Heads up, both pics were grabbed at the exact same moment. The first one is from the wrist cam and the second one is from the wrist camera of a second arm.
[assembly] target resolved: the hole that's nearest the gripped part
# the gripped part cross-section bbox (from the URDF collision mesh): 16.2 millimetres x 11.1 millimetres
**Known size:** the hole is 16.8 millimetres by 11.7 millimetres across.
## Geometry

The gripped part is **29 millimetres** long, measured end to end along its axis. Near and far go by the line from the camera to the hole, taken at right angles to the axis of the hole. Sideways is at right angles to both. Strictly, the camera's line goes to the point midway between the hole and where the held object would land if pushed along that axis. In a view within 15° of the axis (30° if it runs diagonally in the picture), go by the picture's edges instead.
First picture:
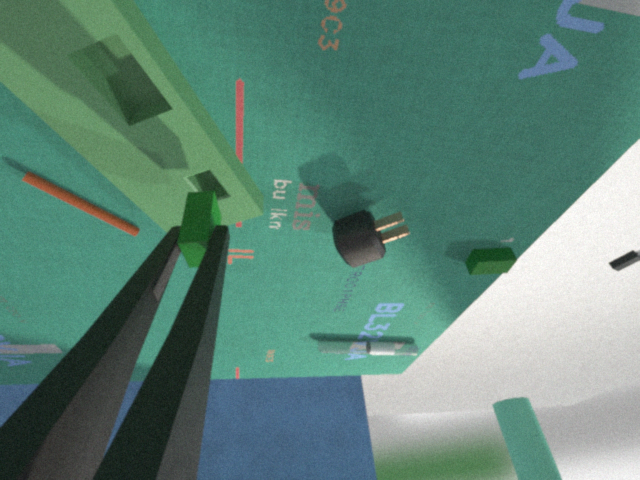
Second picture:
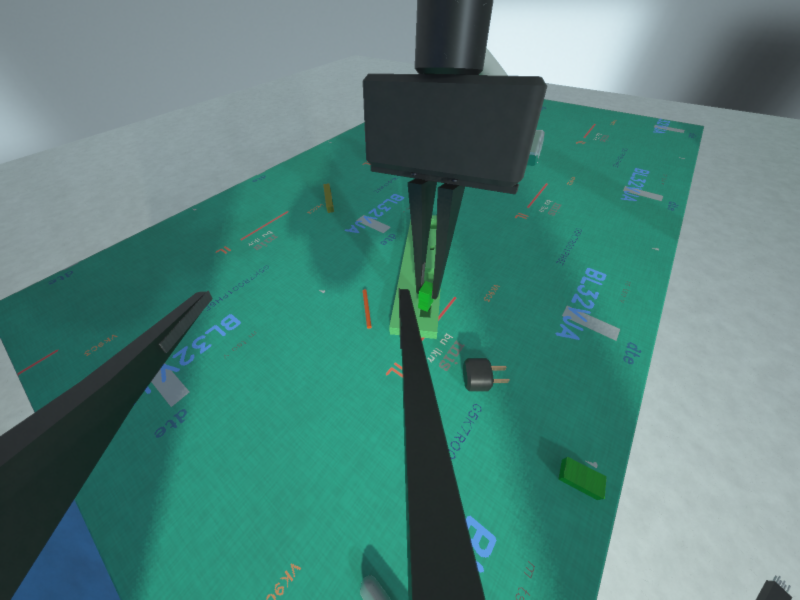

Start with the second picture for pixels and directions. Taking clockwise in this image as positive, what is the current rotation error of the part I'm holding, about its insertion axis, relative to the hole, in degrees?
+19.5°

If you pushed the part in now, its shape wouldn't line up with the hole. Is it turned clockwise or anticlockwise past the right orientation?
It's turned clockwise past it.

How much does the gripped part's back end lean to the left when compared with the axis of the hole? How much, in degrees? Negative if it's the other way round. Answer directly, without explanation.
-1.4
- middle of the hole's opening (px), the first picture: x=208, y=187
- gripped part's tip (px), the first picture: x=205, y=204
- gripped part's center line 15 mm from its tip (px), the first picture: x=201, y=229
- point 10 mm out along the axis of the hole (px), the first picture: x=205, y=202
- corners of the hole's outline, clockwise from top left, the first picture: x=186, y=178, x=209, y=170, x=228, y=195, x=207, y=202
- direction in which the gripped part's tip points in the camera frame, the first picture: [-0.11, -0.76, 0.64]
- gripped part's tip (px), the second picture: x=425, y=304
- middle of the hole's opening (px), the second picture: x=425, y=310
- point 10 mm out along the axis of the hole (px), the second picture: x=425, y=305
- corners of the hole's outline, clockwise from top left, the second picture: x=420, y=304, x=431, y=305, x=429, y=317, x=419, y=316
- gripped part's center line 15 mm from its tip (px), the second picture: x=426, y=296
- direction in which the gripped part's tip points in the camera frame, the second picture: [0.01, 0.64, 0.77]
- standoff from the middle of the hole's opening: 10.9 mm
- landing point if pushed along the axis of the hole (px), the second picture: x=425, y=310
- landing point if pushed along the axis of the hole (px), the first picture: x=208, y=187
